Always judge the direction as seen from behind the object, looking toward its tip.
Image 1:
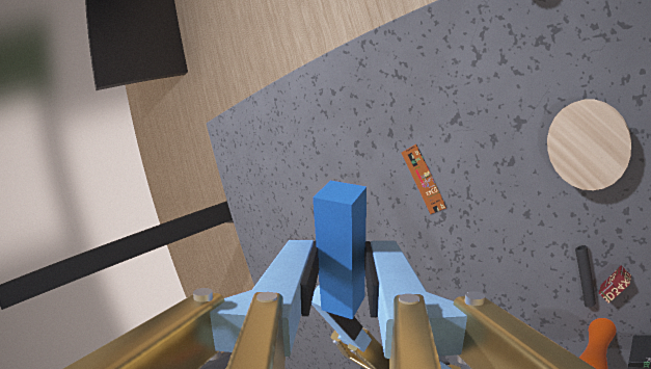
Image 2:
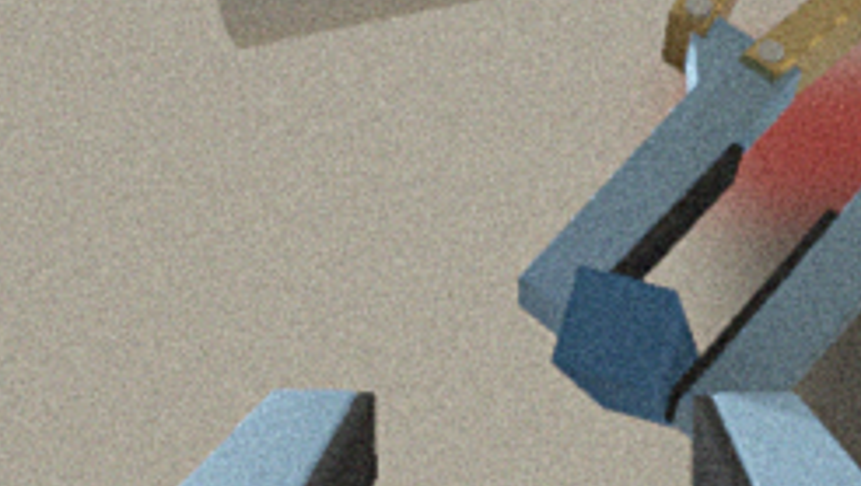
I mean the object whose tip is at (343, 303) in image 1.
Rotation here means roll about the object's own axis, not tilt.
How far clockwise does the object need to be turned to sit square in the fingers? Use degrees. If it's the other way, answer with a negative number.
-22
